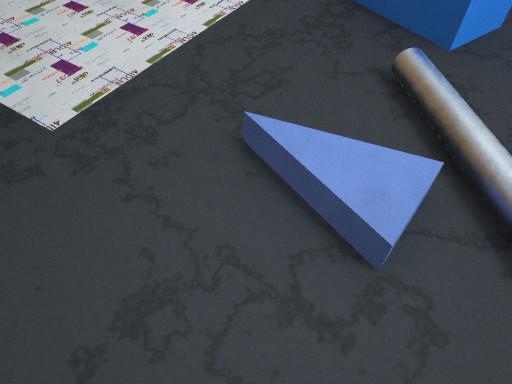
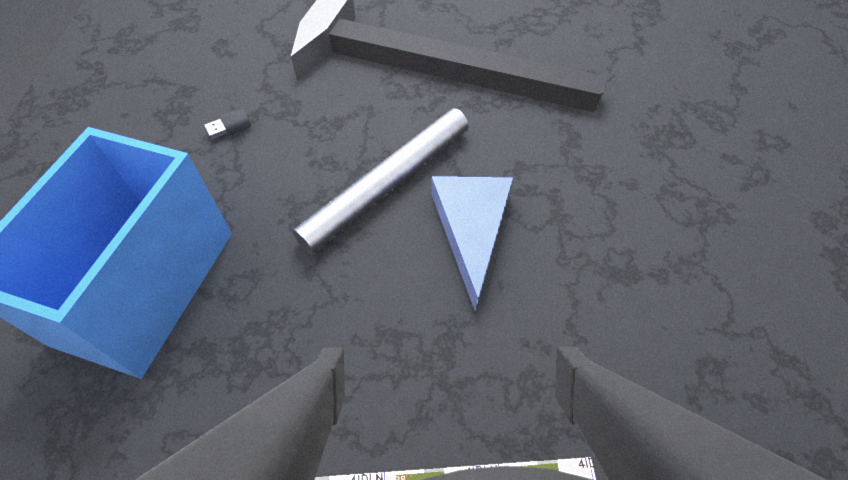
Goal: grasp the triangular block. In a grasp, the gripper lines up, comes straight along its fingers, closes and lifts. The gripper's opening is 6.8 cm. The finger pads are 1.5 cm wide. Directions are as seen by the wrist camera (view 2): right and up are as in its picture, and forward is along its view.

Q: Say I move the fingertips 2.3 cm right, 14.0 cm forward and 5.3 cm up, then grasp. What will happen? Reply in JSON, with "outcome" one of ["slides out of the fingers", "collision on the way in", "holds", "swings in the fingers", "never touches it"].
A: {"outcome": "slides out of the fingers"}
